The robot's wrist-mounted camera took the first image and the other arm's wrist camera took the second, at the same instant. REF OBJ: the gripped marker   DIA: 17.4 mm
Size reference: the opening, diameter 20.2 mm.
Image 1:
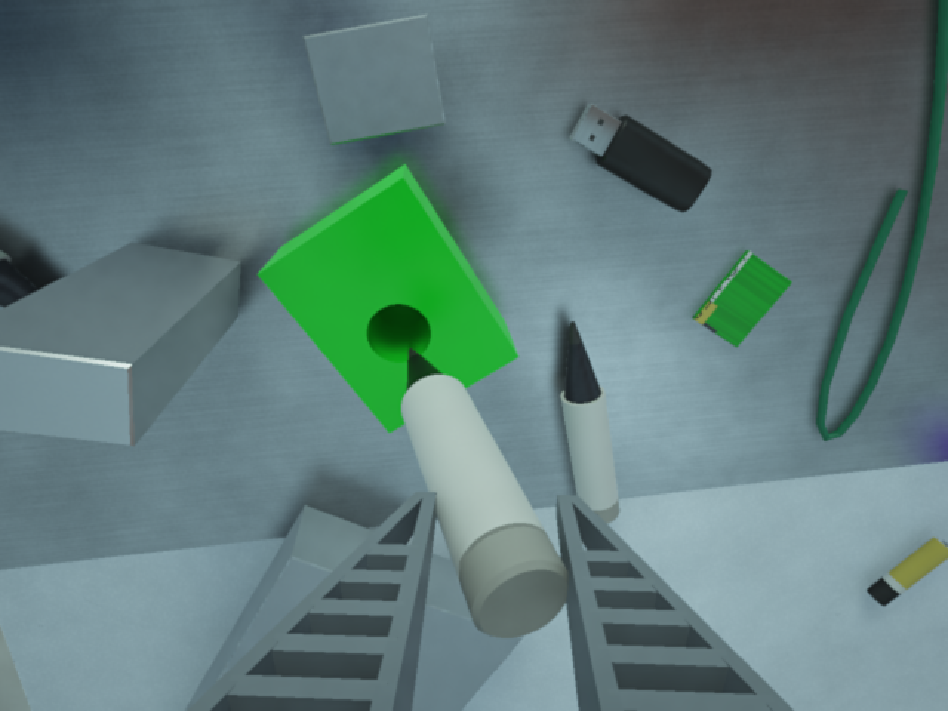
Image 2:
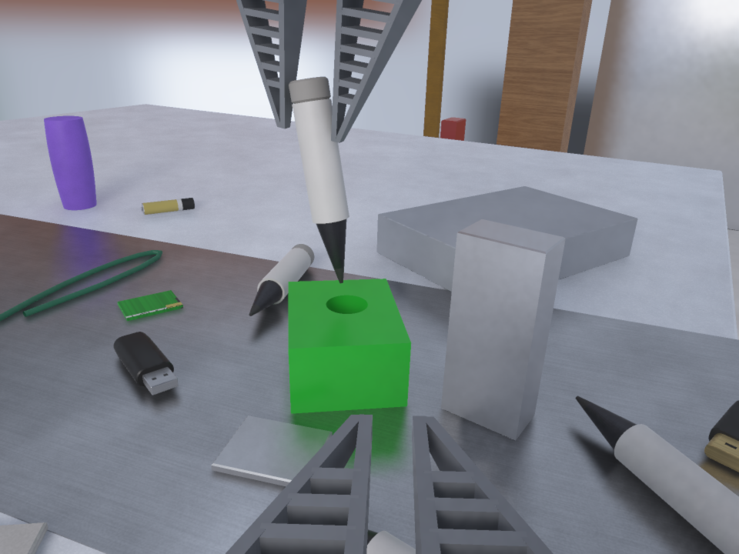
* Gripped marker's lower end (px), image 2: [341, 282]
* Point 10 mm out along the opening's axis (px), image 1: [398, 346]
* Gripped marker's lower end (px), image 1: [411, 350]
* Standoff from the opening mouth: 10.0 mm
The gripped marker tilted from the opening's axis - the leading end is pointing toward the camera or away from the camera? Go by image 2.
Toward
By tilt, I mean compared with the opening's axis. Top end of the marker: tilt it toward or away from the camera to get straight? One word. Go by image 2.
toward
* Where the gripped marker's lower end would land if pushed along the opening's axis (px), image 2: [341, 301]
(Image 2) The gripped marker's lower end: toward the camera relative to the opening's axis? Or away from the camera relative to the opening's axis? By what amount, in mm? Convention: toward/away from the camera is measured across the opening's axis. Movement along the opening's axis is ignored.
Away, 3.0 mm
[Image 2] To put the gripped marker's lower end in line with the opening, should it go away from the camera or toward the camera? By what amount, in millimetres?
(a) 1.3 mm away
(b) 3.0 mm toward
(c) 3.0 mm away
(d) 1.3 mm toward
b
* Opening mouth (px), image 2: [347, 304]
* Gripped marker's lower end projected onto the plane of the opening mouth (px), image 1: [411, 338]
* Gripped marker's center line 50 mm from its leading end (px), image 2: [324, 178]
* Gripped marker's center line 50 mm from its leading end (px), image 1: [454, 447]
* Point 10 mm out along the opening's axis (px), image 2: [347, 285]
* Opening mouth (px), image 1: [399, 334]
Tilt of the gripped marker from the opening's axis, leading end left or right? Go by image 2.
Right
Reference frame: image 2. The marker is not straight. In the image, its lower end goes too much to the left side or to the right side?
right
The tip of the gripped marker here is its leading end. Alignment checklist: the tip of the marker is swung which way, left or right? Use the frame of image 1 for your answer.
left
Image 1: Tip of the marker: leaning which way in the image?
Left
